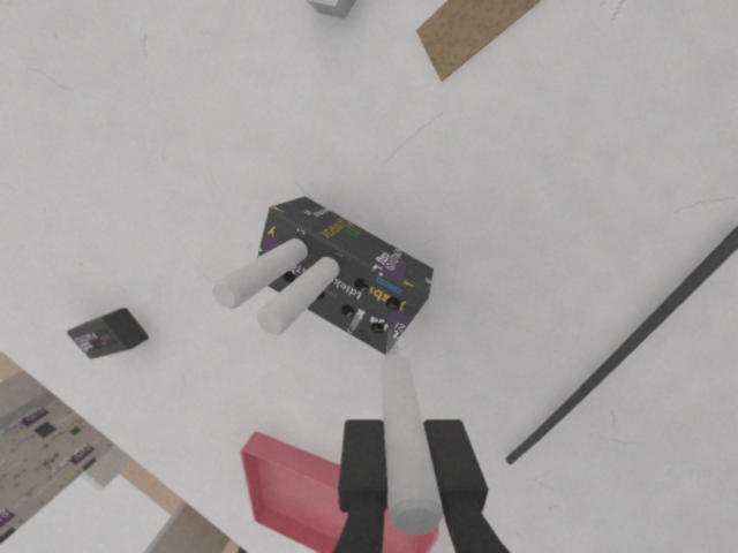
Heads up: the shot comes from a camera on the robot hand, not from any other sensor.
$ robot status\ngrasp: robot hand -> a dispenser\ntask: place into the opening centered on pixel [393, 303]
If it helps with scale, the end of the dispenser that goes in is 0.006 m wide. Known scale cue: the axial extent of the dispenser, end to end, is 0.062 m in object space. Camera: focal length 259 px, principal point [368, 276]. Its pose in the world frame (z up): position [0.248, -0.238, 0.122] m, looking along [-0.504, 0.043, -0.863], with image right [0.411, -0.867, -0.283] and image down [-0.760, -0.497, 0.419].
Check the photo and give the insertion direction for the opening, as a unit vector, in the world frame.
[0.00, 0.00, -1.00]
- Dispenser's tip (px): [389, 330]

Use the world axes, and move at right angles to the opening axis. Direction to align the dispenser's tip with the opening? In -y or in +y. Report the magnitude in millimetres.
+y, 3.7 mm
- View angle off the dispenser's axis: 32°
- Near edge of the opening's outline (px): [395, 297]

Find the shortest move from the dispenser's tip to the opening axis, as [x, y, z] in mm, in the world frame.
[6.3, 3.7, 0.0]

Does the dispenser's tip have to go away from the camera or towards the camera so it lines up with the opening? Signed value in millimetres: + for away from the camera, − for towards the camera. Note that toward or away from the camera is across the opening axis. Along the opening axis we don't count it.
-6.9

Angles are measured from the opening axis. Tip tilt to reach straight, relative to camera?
10° toward the camera.

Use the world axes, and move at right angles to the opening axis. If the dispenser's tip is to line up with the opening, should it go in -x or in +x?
+x
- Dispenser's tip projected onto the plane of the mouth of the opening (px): [394, 318]

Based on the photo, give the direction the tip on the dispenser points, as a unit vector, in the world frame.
[-0.21, 0.21, -0.95]
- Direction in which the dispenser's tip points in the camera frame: [0.00, -0.35, 0.94]

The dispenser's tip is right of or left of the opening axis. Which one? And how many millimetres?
Right, 2.5 mm

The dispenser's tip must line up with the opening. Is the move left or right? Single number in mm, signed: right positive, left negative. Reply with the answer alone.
-2.5
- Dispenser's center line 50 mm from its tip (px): [407, 453]
